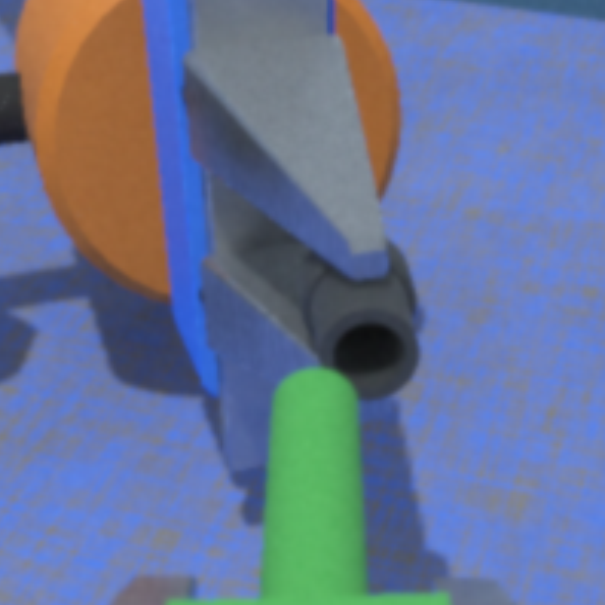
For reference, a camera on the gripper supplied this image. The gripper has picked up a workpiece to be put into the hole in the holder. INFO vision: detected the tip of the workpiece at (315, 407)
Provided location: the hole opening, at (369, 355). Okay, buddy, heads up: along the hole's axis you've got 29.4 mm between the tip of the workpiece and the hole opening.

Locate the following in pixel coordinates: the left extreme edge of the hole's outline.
(332, 361)
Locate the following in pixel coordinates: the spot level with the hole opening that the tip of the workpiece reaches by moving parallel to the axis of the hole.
(302, 292)
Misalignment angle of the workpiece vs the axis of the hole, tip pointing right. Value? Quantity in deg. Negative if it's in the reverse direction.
3
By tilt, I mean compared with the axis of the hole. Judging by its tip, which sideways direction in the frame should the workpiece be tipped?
Left
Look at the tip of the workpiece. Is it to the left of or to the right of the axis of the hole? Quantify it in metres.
left, 0.0068 m
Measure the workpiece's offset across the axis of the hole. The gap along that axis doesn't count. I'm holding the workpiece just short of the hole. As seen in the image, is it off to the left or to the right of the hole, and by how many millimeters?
To the left, 6.8 mm
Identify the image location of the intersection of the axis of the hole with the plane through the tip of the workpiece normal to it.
(393, 478)
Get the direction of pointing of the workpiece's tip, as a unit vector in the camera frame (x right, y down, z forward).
[0.02, -0.50, 0.87]
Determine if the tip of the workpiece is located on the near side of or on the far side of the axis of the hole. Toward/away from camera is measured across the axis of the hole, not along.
near side
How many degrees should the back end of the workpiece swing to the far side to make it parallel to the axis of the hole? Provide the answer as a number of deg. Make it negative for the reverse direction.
1
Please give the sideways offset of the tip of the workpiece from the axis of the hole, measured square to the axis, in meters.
0.0118 m
